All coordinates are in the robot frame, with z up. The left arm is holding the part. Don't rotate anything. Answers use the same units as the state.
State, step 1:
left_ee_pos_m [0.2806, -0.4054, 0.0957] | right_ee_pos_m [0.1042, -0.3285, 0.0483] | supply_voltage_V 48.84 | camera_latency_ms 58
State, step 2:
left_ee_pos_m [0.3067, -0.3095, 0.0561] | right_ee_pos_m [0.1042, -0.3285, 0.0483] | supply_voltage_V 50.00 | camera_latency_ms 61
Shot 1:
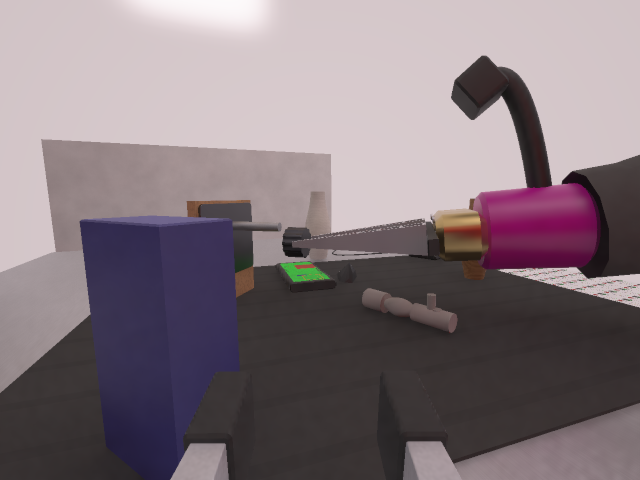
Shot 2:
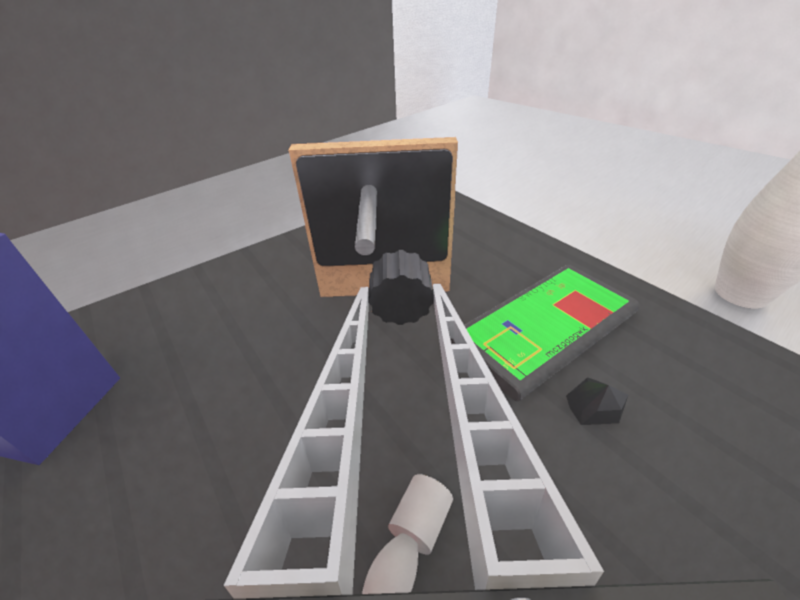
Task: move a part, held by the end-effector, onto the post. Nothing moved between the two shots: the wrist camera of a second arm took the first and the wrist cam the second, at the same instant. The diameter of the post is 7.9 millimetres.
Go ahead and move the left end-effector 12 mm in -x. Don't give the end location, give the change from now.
[-0.0120, 0.0000, 0.0000]
